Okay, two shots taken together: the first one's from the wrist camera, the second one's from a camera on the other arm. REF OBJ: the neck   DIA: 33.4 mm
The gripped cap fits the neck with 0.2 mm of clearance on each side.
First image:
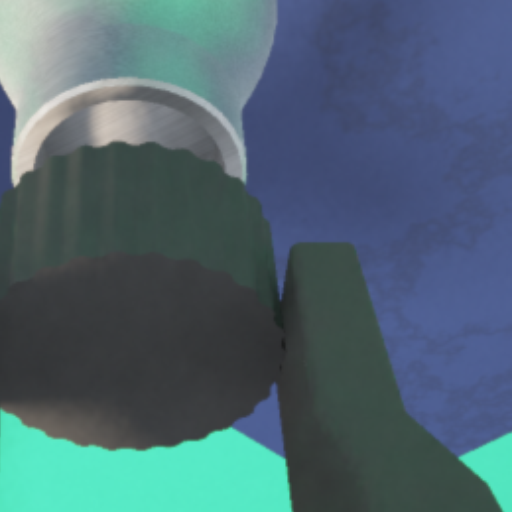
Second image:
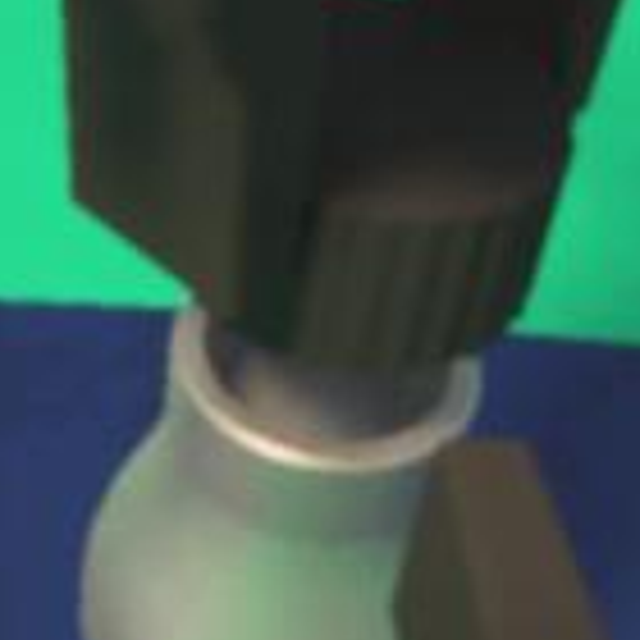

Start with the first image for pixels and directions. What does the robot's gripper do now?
It's lined up and straight, so push it straight on.

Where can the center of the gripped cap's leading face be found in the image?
(130, 255)

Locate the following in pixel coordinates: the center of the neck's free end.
(129, 180)

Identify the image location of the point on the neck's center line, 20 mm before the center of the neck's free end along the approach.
(130, 282)

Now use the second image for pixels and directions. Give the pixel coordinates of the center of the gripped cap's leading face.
(349, 240)

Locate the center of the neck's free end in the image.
(329, 347)

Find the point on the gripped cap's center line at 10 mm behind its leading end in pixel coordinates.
(364, 163)

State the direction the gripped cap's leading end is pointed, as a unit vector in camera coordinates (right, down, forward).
[-0.02, 0.56, 0.83]

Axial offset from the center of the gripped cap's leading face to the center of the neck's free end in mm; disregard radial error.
15.1 mm

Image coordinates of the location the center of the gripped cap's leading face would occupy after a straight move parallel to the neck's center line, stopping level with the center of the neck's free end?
(328, 346)

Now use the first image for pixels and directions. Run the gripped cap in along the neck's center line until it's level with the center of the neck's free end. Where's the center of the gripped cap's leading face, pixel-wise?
(129, 179)

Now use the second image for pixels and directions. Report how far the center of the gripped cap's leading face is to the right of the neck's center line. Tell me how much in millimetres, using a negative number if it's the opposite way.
-0.1
